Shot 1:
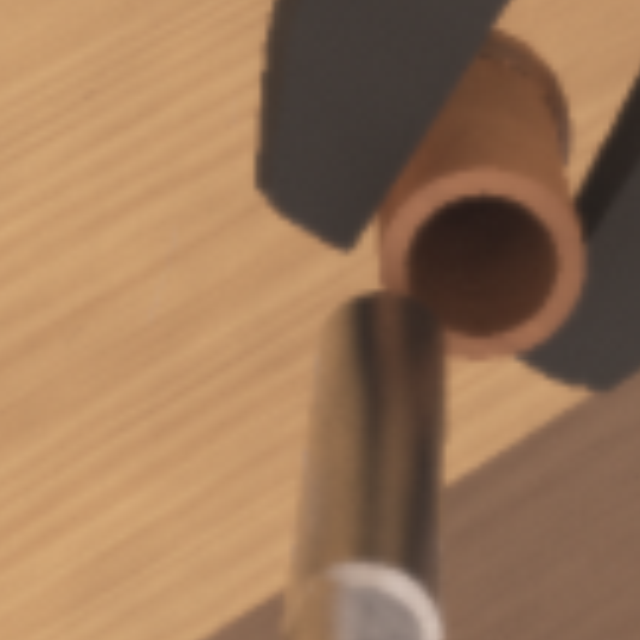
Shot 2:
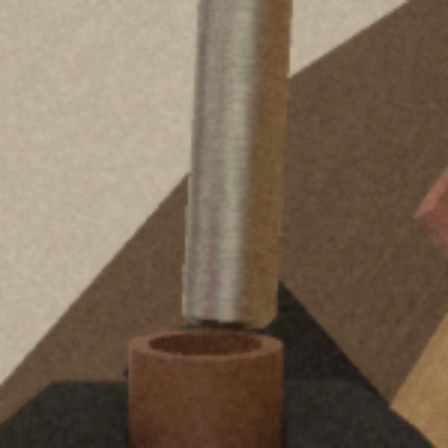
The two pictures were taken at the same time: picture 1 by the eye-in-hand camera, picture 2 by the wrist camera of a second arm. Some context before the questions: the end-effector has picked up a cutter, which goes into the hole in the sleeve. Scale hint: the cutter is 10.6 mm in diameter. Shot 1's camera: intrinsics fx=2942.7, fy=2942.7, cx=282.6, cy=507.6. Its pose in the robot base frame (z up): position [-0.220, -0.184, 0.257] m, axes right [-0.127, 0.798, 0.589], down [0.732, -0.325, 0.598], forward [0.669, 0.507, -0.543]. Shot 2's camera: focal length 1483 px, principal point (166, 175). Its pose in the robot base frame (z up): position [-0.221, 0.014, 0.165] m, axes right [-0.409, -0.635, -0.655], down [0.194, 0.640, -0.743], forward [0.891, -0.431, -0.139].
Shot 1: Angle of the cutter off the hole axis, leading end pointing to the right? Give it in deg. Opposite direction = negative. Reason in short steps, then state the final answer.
Leading end at (383, 346)
30 mm back along its center line: (370, 512)
If it were straight, that would be at (393, 514)
The difference has a component of 23.1 px to the left
At about 13.93 px/mm, that's 23.1 / 13.93 = 1.7 mm
Its back end leans asin(1.7 / 30) = 3° that way, so its leading end points to the right
Answer: +3

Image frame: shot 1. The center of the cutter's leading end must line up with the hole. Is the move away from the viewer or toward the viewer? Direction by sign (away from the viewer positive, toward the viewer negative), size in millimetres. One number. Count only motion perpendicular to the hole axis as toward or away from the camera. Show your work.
Shot 1: leading end at (383, 346), hole at (481, 266)
Shot 2: leading end at (228, 323), hole at (205, 343)
Let g be the gap along the axis, d the offset away from shot 1's camera, and s the offset to the right in shot 1
s ≈ -8.5 mm
In shot 1 it looks 5.2 mm out along the axis: 0.38 g + 0.92 d + 0.04 s = 5.2
In shot 2 it looks 2.3 mm out along the axis: 0.98 g + 0.15 d - 0.13 s = 2.3
Solving: g = 0.3 mm, d = 5.9 mm
Answer: -5.9

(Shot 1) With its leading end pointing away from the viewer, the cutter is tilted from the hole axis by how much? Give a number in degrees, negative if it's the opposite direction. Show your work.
If it were straight, the cutter would be seen about 24° from end-on
It's seen about 23° from end-on
Its back end leans 24 - 23 = 1° toward the viewer, so its leading end points away from the viewer
Answer: +1

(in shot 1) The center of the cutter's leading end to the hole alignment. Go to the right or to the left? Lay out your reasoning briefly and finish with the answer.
Leading end at (383, 346), hole at (481, 266)
Gap along the axis ≈ 0.4 mm
Pushed straight in, it lands at (382, 344)
Its miss has a component of 106.3 px to the left
Scale that way ≈ 12.44 px/mm
Offset = 106.3 / 12.44 = 8.5 mm
Answer: Right
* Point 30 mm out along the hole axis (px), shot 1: (505, 426)
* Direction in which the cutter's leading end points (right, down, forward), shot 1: [0.06, -0.44, 0.89]
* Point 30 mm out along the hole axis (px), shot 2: (206, 61)
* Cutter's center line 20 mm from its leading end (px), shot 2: (237, 146)
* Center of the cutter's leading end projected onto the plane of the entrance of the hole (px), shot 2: (228, 326)
